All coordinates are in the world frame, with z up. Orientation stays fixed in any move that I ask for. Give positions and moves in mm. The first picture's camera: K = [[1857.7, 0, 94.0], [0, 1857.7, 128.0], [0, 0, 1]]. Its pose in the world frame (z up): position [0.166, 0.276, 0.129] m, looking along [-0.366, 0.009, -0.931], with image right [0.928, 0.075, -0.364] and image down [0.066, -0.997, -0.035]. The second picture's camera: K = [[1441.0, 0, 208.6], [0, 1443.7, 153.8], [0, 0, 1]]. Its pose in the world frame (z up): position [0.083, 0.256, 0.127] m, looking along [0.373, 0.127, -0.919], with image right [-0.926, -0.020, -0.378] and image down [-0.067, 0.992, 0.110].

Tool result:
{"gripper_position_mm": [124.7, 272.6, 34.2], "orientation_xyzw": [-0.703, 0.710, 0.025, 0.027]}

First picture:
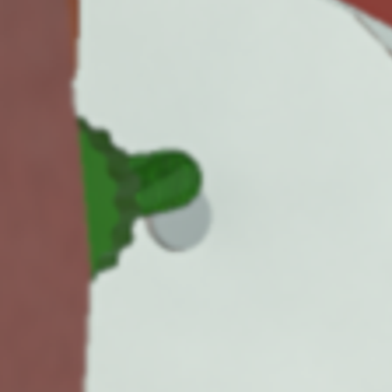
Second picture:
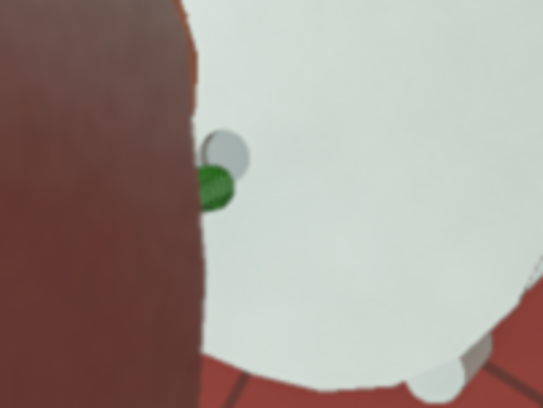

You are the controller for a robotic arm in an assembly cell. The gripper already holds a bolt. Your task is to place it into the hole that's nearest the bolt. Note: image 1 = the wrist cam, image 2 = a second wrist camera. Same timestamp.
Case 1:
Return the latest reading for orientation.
[-0.703, 0.710, 0.025, 0.027]
